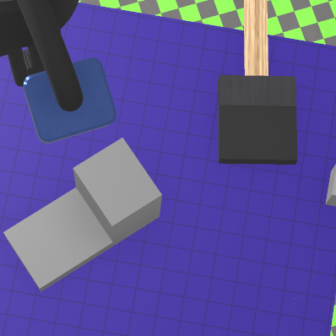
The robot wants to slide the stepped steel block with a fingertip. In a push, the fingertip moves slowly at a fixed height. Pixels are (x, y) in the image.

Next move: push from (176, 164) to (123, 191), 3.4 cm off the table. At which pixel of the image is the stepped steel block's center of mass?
(103, 204)

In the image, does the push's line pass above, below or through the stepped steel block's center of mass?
Through it

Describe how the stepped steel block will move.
It slides along with almost no turn.
